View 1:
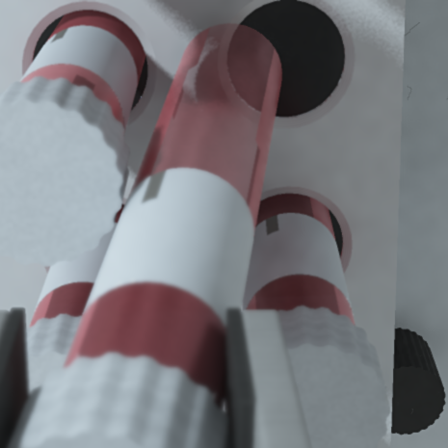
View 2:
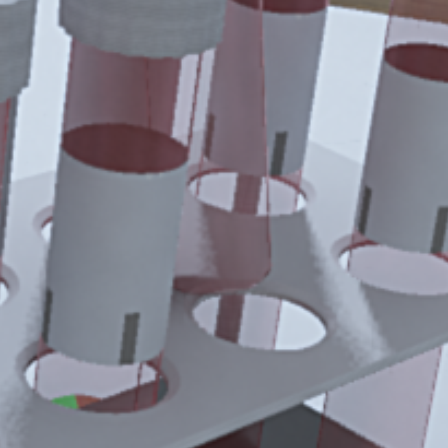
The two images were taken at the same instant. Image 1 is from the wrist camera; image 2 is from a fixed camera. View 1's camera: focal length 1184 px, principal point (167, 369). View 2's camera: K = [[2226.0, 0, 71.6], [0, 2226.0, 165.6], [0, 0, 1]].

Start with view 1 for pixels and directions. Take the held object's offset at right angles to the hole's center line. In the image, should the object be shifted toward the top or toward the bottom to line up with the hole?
Toward the top
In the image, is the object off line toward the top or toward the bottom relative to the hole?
Toward the bottom
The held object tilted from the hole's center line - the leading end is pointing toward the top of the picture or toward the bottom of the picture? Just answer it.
Up
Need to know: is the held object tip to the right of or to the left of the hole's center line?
Left
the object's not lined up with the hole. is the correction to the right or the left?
to the right
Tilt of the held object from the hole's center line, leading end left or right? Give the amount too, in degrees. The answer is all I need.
Right, 5.8°
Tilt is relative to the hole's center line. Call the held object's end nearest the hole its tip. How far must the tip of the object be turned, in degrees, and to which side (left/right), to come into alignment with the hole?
5.8 degrees, left
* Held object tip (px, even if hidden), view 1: (231, 72)
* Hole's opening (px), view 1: (286, 61)
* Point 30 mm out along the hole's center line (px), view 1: (294, 103)
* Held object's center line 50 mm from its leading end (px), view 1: (196, 196)
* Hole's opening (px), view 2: (260, 313)
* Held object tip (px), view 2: (214, 272)
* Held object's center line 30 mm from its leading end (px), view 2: (206, 100)
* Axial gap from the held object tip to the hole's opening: 3.1 mm
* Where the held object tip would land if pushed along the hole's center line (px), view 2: (212, 289)
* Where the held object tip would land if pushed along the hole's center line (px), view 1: (231, 68)
